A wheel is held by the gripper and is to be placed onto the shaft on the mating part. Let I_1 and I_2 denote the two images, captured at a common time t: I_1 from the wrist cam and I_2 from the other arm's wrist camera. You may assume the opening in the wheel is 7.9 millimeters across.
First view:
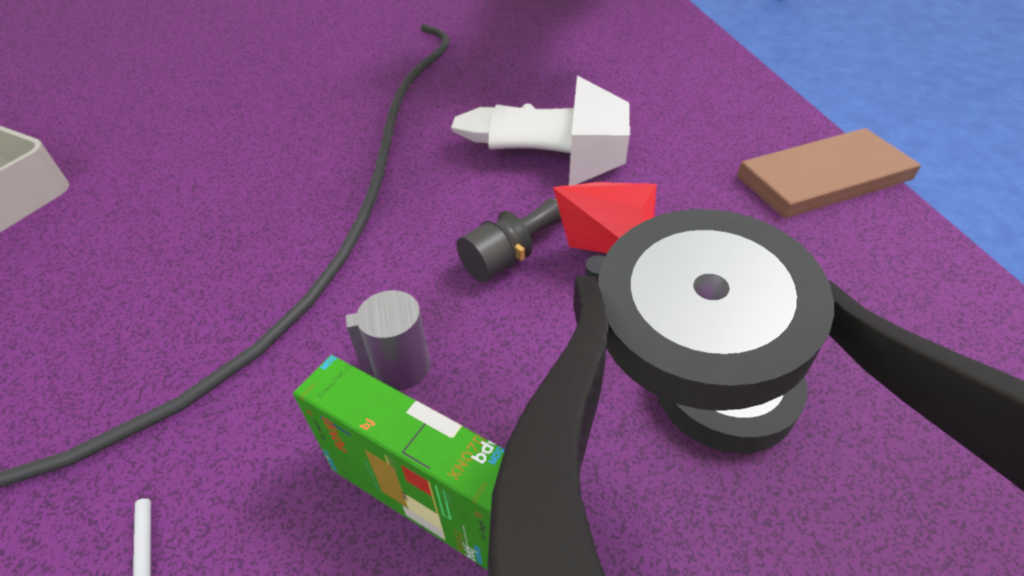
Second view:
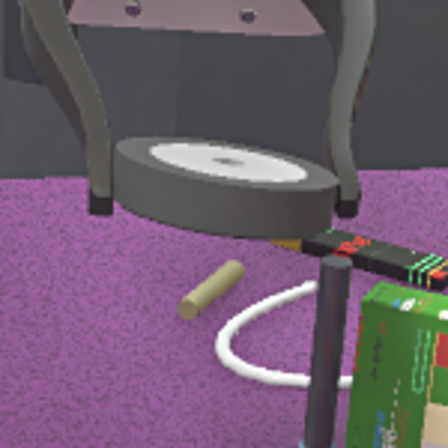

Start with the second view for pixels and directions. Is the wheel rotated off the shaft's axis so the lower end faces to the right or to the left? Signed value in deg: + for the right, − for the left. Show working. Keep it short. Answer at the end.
Lower end at [222, 210]
10 mm back along its center line: [228, 168]
If it were straight, that would be at [225, 169]
The difference has a component of 2.9 px to the right
At about 4.46 px/mm, that's 2.9 / 4.46 = 0.7 mm
Its top leans asin(0.7 / 10) = 4° that way, so its lower end points to the left
Answer: -4

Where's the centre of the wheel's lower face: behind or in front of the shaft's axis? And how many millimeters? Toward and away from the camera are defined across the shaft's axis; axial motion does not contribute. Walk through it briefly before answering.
The second view: lower end at [222, 210], shaft at [336, 261]
The first view: lower end at [703, 317], shaft at [598, 264]
Let g be the gap along the axis, d the offset away from the second view's camera, and s the offset to the right in the second view
s ≈ -26.3 mm
In the second view it looks 8.8 mm out along the axis: 0.94 g + 0.34 d + 0.02 s = 8.8
In the first view it looks -9.9 mm out along the axis: 0.72 g - 0.69 d + 0.01 s = -9.9
Solving: g = 3.5 mm, d = 17.7 mm
Answer: Behind, 17.7 mm

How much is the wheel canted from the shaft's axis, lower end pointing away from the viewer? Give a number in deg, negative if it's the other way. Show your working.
If it were straight, the wheel would be seen about 72° from end-on
It's seen about 77° from end-on
Its top leans 77 - 72 = 5° away from the viewer, so its lower end points toward the viewer
Answer: -5
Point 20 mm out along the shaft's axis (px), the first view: [605, 206]
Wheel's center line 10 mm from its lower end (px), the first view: [710, 291]
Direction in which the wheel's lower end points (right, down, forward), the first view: [0.10, 0.63, 0.77]
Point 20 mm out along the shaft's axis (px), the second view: [345, 174]
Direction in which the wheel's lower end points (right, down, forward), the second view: [-0.19, 0.95, 0.26]
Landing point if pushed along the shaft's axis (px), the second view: [221, 225]
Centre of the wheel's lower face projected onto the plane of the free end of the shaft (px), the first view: [700, 326]
